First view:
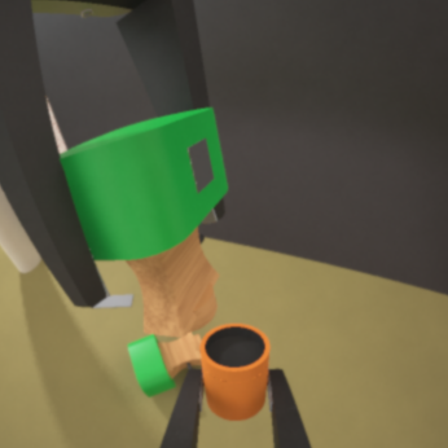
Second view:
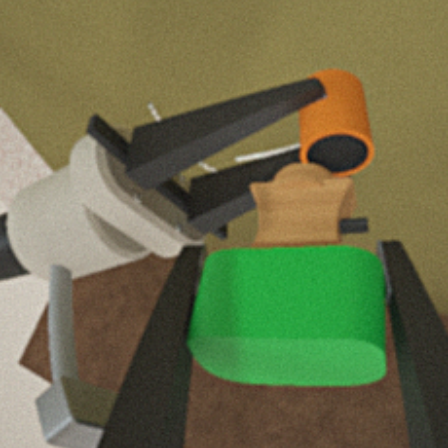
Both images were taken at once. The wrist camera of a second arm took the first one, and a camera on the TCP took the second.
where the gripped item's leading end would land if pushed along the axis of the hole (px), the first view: (193, 357)
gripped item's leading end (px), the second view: (305, 184)
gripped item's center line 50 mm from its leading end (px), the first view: (151, 196)
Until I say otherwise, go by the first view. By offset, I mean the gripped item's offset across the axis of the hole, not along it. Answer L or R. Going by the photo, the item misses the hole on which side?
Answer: L
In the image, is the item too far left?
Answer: Yes
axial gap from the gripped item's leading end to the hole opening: 25 mm
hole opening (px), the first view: (235, 345)
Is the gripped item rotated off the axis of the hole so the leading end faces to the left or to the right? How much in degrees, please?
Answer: right, 9 degrees
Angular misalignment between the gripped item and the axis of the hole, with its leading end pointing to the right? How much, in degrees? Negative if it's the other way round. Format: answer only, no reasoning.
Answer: 9
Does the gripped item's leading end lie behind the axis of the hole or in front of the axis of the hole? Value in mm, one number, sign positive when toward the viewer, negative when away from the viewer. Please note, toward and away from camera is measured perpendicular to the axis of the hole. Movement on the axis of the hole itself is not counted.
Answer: 6
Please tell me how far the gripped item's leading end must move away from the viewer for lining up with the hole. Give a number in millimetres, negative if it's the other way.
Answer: 6
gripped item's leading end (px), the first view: (187, 313)
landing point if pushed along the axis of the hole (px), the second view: (303, 135)
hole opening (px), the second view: (337, 154)
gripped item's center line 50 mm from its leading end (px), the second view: (293, 297)
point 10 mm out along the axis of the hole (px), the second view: (339, 172)
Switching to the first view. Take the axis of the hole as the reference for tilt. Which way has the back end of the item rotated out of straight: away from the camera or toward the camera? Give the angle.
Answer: Toward the camera, 2°
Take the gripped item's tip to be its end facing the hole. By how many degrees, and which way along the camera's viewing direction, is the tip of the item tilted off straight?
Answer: 2° away from the camera
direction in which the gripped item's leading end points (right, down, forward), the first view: [0.16, 0.79, 0.59]
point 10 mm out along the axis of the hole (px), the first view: (234, 329)
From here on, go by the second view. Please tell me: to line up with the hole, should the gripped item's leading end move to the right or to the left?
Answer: right
